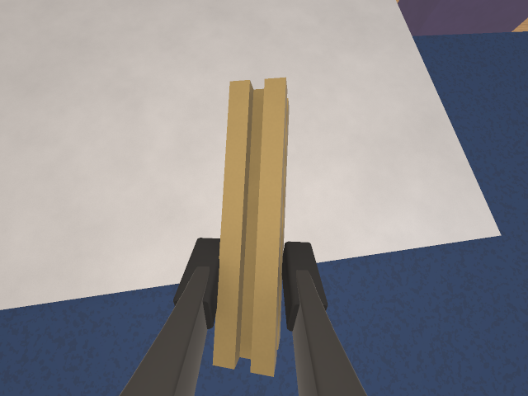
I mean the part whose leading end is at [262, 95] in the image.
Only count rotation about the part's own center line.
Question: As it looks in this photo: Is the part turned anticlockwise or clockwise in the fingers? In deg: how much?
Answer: anticlockwise, 12 degrees
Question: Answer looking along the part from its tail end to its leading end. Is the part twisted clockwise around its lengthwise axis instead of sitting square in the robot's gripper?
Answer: no
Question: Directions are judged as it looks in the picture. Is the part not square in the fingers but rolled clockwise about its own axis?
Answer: no
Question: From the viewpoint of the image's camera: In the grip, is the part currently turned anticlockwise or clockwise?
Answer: anticlockwise
